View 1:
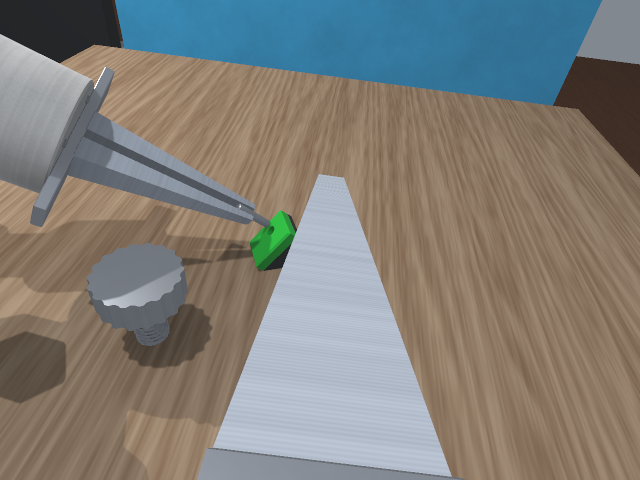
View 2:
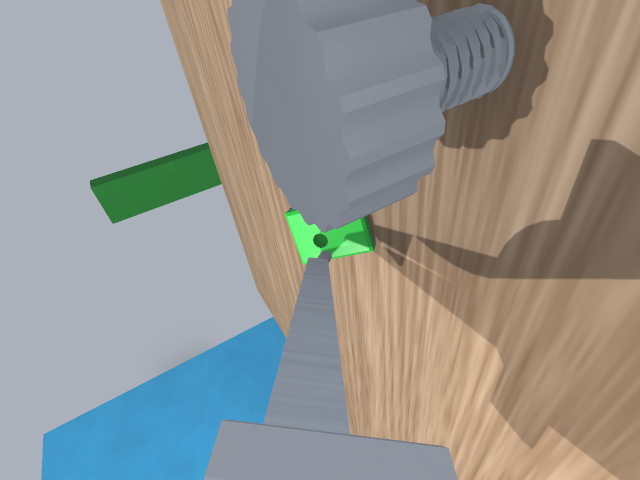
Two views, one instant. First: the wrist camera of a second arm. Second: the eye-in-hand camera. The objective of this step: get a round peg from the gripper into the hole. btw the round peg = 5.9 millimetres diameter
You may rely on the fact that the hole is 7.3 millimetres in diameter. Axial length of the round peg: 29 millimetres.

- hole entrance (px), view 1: (270, 230)
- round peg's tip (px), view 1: (267, 224)
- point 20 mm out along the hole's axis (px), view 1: (249, 218)
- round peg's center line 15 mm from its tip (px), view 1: (252, 215)
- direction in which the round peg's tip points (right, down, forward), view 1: [0.65, 0.39, 0.65]
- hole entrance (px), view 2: (320, 240)
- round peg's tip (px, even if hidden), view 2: (326, 255)
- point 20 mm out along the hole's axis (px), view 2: (308, 258)
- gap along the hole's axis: 0 mm
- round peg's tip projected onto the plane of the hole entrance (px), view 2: (326, 255)
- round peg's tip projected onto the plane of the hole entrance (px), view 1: (268, 224)
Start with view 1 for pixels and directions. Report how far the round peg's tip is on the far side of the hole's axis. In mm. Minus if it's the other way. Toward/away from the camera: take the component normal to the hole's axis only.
+7
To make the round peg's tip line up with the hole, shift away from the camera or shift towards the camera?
towards
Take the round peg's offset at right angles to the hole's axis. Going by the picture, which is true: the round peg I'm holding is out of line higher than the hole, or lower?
higher
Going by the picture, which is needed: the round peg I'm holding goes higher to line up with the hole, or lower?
lower
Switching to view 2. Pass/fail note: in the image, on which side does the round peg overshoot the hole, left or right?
Right
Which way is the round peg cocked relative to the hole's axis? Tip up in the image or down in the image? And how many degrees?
Can't tell exactly from this view: somewhere between 14° up and 20° down. I'd look again from closer, or from another side.
